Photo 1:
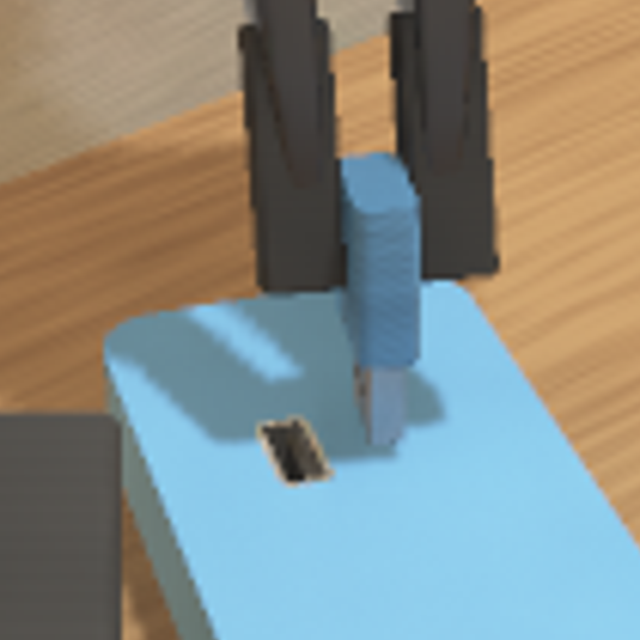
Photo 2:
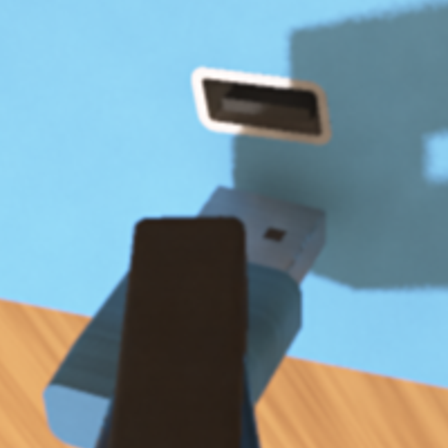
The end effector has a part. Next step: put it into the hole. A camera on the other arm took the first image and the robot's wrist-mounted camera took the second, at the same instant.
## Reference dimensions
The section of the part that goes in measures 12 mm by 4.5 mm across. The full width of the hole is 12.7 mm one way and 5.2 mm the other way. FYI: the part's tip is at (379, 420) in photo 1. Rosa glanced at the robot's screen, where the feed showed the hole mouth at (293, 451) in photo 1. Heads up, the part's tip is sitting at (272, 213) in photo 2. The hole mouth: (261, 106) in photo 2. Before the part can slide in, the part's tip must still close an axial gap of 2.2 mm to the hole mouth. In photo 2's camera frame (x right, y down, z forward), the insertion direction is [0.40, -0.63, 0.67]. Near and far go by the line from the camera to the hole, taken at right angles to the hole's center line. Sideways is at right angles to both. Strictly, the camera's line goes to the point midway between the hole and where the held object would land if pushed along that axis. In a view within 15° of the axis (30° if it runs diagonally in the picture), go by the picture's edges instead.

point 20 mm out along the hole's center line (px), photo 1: (291, 315)
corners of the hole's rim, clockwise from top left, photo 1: (260, 427), (300, 421), (328, 476), (287, 483)
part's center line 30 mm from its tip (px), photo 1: (377, 206)
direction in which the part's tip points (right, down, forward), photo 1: [0.06, 0.86, 0.51]
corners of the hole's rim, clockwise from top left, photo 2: (200, 76), (316, 90), (323, 136), (208, 121)
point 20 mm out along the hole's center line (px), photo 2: (166, 222)
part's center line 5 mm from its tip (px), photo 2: (253, 242)
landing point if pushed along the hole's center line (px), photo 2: (281, 201)
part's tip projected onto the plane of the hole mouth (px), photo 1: (379, 434)

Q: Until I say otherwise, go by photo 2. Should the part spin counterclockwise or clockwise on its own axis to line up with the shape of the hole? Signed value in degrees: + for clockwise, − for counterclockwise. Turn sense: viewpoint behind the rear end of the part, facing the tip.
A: -7

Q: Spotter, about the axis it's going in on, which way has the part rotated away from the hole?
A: Clockwise

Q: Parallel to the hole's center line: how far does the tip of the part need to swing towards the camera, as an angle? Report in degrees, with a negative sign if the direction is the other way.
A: 1

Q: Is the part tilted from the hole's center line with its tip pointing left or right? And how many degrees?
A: left, 2°

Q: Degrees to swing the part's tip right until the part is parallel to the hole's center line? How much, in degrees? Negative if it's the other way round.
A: 2

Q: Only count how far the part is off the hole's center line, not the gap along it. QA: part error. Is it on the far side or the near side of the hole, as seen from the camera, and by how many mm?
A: Far side, 9 mm

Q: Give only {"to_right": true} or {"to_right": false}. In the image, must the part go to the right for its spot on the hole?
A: {"to_right": false}

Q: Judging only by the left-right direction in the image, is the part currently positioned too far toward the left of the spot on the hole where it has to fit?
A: No

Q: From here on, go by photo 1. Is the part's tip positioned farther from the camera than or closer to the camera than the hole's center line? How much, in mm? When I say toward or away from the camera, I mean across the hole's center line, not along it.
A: farther, 4 mm

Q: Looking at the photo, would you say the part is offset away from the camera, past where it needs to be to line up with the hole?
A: Yes

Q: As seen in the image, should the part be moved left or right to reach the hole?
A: Left
